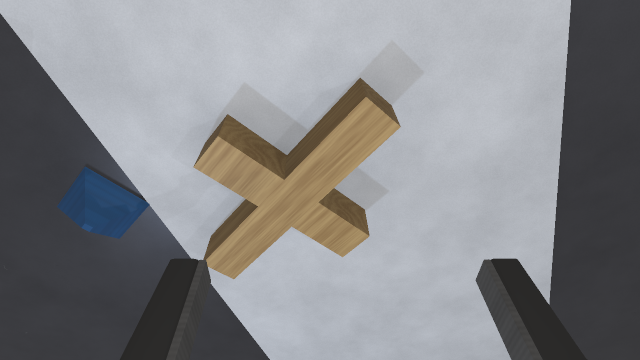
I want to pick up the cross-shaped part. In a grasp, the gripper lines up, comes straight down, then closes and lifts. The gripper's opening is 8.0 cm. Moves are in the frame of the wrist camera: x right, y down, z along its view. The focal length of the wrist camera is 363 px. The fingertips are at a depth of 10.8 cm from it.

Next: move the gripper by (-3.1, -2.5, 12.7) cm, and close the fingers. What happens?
It's held firmly, and lifts cleanly.
